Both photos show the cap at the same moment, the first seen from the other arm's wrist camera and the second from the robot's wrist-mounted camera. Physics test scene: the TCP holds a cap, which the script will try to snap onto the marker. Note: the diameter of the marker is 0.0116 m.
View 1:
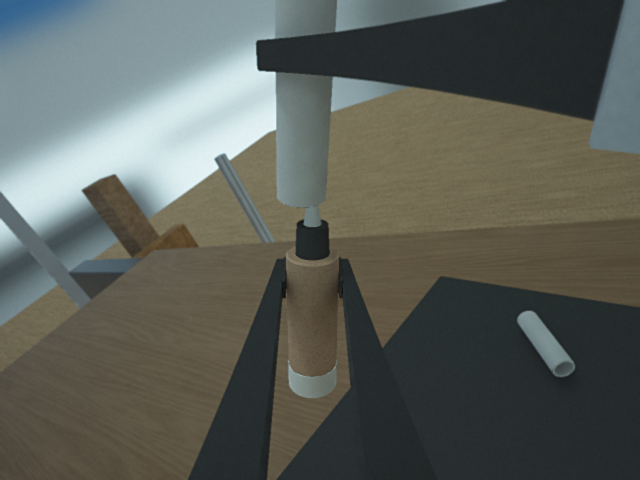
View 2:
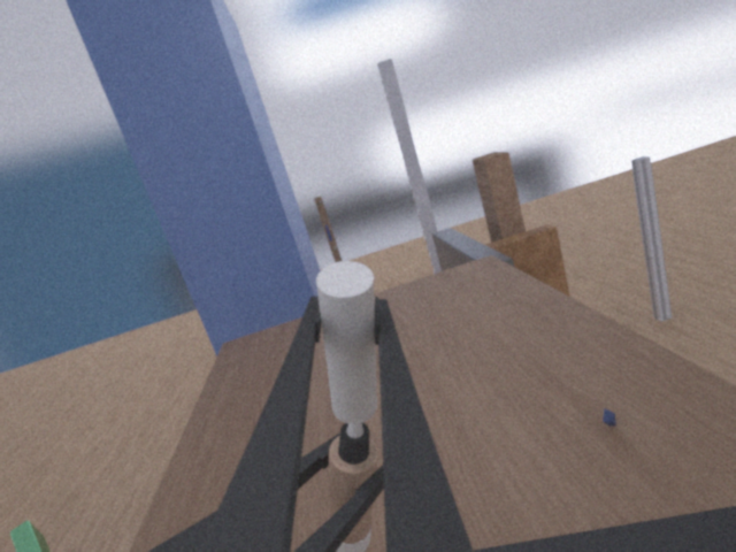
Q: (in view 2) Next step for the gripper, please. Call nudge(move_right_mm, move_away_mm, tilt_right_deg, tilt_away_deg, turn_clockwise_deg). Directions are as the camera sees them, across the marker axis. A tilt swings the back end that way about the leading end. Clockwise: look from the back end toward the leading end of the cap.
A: nudge(0.6, -4.5, 5, 8, 0)
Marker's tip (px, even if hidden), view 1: (312, 203)
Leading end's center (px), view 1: (301, 196)
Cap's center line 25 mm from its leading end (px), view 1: (303, 119)
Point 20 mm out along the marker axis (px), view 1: (312, 139)
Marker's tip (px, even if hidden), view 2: (355, 417)
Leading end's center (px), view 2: (354, 405)
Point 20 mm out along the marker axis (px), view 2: (358, 374)
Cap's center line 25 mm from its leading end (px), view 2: (351, 357)
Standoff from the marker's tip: 1.3 mm
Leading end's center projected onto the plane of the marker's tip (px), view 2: (354, 407)
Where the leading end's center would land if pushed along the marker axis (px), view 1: (301, 200)
